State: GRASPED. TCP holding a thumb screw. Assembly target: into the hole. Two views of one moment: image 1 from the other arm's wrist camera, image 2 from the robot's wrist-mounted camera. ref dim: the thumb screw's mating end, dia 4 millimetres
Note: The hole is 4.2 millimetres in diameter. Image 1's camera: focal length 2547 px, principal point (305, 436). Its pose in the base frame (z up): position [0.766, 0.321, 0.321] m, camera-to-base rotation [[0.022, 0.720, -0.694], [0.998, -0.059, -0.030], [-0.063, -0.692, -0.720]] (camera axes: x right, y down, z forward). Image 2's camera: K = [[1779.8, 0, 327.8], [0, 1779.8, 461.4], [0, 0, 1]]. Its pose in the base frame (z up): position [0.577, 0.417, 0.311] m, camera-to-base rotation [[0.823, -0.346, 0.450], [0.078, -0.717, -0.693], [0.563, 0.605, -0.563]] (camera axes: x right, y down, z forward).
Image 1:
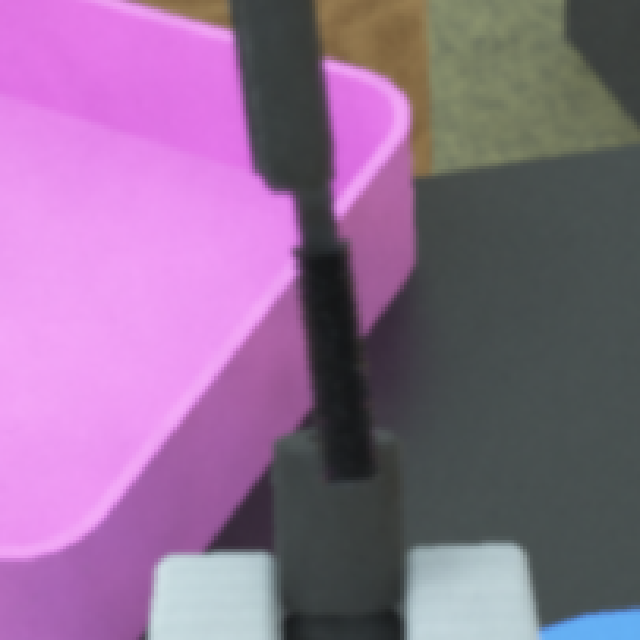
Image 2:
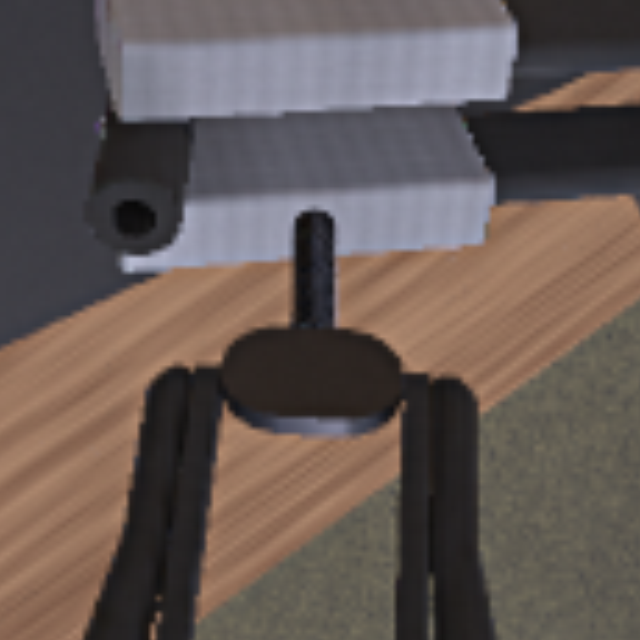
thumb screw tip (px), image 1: (352, 480)
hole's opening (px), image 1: (336, 437)
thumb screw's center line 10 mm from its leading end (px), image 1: (331, 325)
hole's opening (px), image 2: (133, 219)
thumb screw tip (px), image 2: (314, 224)
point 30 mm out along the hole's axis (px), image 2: (95, 434)
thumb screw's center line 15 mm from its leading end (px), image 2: (312, 338)
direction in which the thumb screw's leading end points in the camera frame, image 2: [0.01, -0.74, 0.67]
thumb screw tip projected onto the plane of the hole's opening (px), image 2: (314, 222)
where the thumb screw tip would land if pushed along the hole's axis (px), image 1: (352, 485)

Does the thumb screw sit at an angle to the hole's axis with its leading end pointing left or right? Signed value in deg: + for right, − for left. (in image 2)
-1.6

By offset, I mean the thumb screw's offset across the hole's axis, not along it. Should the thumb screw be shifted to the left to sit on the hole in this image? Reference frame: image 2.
Yes

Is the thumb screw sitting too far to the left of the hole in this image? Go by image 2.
No

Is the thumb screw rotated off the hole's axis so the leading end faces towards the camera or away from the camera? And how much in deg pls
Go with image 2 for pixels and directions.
5.4 degrees towards

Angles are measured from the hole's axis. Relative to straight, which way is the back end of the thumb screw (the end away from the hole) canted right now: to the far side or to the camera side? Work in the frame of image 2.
Far side
